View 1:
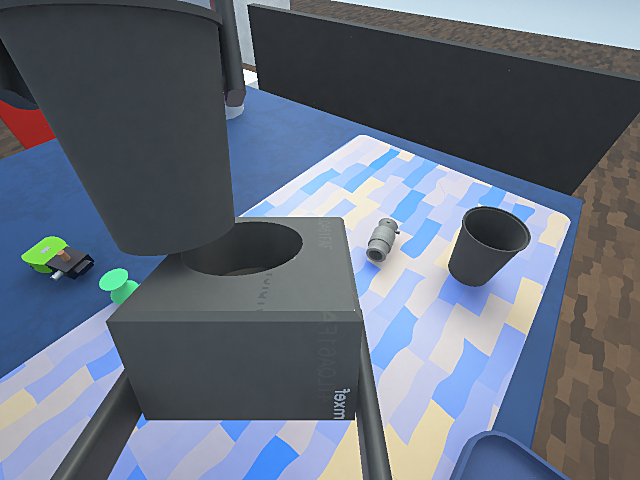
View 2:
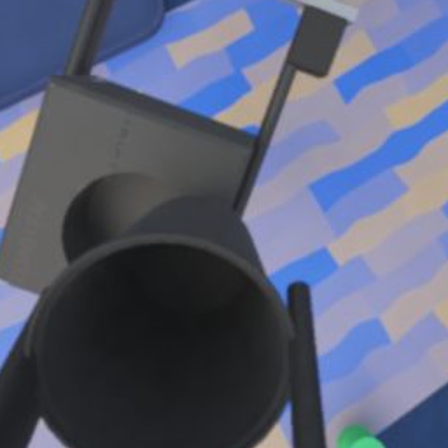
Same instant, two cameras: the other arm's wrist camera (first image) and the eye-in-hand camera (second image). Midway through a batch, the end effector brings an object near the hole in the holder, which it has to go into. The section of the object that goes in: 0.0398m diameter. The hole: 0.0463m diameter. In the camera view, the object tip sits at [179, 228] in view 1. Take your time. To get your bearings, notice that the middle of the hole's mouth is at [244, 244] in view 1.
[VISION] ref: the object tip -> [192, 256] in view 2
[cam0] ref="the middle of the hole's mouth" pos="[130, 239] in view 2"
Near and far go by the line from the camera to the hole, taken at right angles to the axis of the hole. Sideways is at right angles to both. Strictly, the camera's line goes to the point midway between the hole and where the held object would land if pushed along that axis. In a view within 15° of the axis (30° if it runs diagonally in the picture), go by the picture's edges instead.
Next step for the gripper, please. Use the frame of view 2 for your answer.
Tilt the object's tail end 3 degrees to the left, pivoting on its tip. Move the object 21.9 mm to the left and 2.5 mm toward the top of the picture. Then guide it straight in.
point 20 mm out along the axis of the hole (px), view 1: [238, 195]
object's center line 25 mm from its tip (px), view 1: [159, 159]
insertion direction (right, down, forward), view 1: [0.00, 0.90, 0.44]
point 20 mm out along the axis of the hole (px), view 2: [112, 261]
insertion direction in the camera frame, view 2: [-0.01, -0.17, 0.99]
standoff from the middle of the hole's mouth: 9.0 mm
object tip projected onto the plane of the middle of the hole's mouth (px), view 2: [196, 246]
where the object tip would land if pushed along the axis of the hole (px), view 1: [184, 250]
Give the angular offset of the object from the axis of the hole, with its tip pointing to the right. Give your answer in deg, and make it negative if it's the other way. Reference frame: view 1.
3
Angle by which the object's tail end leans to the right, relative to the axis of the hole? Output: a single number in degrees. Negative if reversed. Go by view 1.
-3
